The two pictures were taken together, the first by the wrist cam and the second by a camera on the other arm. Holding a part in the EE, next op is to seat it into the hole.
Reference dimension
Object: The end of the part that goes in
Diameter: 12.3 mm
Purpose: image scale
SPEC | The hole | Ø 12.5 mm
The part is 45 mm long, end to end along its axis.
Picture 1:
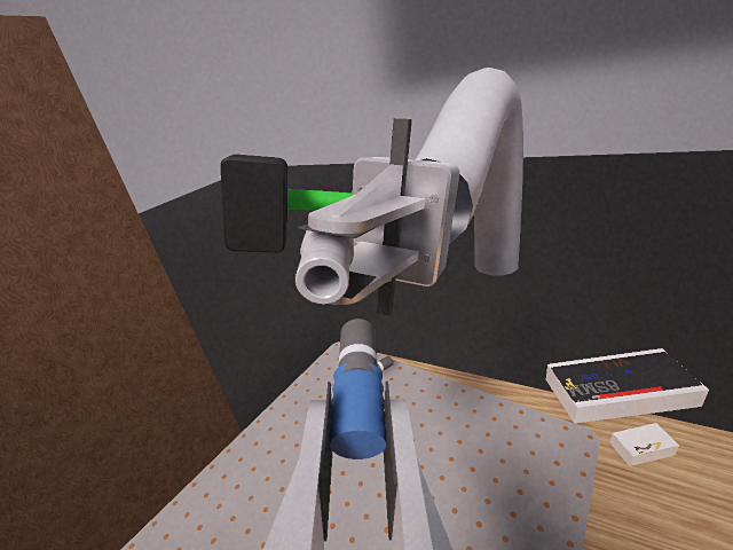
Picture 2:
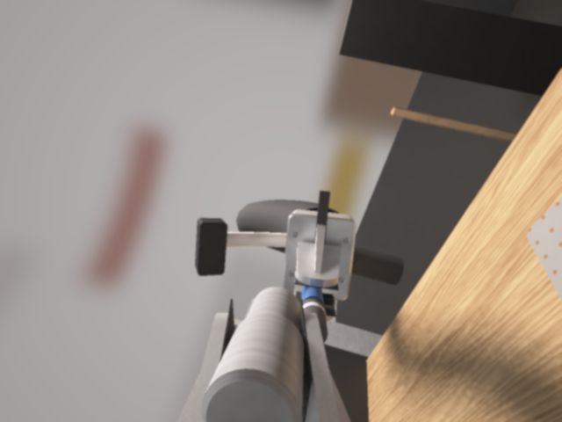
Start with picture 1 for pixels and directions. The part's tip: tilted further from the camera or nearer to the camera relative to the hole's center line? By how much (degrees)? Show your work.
If it were straight, the part would be seen about 37° from end-on
It's seen about 37° from end-on
Its rear end leans 37 - 37 = 0°
Final answer: 0°

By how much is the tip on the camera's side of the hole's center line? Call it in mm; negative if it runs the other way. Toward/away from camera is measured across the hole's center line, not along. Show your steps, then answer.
Picture 1: tip at (358, 332), hole at (322, 282)
Picture 2: tip at (313, 334), hole at (276, 309)
Let g be the gap along the axis, d the offset away from picture 1's camera, and s the offset to the right in picture 1
s ≈ 14.1 mm
In picture 1 it looks 15.3 mm out along the axis: 0.5 g + 0.86 d - 0.09 s = 15.3
In picture 2 it looks 17.3 mm across the axis (right is positive): 0.97 d + 0.23 s = 17.3
Solving: g = 8.2 mm, d = 14.5 mm
Final answer: -14.5

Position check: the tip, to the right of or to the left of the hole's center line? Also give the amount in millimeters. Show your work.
Tip at (358, 332), hole at (322, 282)
Gap along the axis ≈ 8.5 mm
Pushed straight in, it lands at (358, 318)
Its miss has a component of 38.8 px to the right
Scale that way ≈ 2.75 px/mm
Offset = 38.8 / 2.75 = 14.1 mm
Final answer: right, 14.1 mm
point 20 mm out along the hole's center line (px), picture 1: (316, 314)
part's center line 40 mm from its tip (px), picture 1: (358, 426)
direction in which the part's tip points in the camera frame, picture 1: [-0.02, -0.47, 0.88]
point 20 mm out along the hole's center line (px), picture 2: (281, 289)
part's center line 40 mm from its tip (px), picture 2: (312, 295)
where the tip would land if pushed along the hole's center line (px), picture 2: (313, 345)
